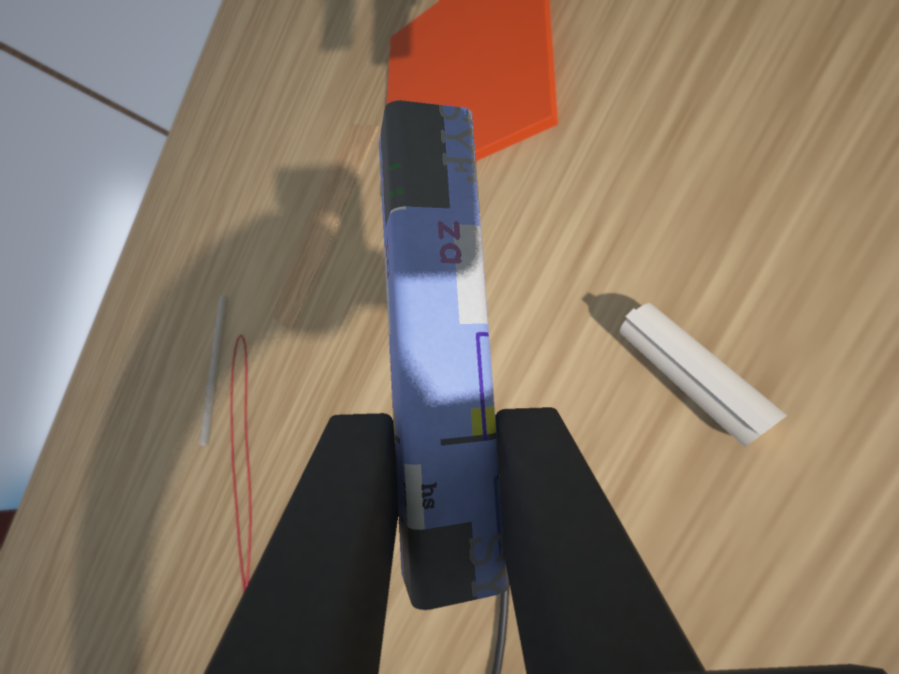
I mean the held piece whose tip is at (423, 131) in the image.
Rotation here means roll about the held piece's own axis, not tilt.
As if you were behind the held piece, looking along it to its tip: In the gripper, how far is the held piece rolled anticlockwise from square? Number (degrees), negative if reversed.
-14
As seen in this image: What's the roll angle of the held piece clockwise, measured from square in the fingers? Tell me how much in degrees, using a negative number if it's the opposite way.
14
